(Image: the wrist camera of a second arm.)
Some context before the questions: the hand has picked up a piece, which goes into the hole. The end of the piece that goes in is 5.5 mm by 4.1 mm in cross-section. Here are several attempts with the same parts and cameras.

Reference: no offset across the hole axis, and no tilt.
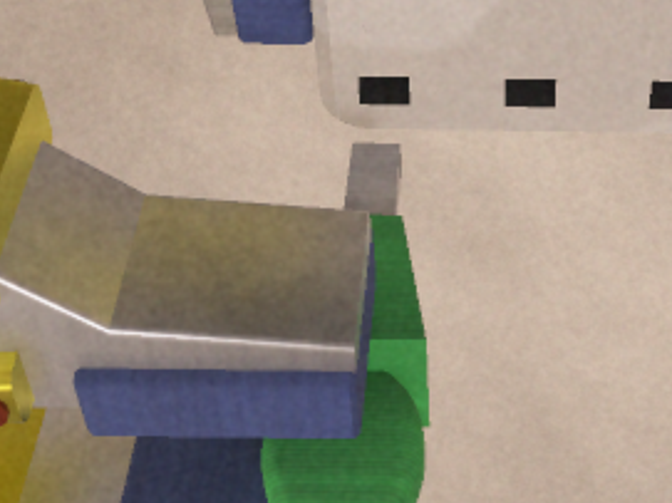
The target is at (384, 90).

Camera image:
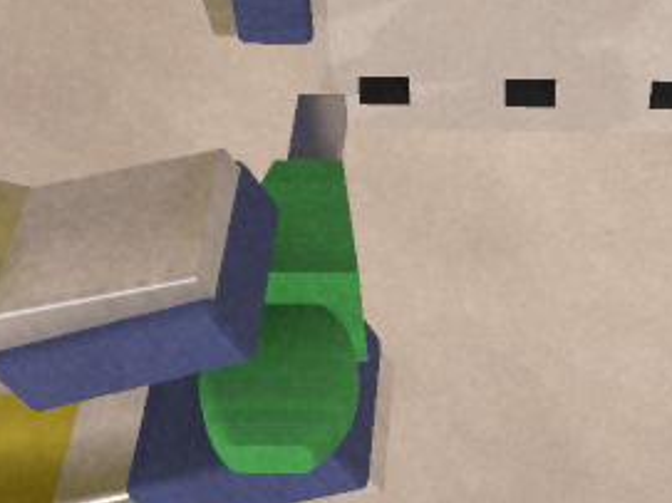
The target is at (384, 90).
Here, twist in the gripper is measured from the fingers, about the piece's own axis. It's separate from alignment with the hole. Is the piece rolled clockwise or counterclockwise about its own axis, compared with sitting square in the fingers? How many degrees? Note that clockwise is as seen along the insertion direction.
21.9 degrees clockwise
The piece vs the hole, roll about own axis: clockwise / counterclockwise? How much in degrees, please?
0.8 degrees counterclockwise
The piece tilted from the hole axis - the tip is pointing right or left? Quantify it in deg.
0.0 degrees
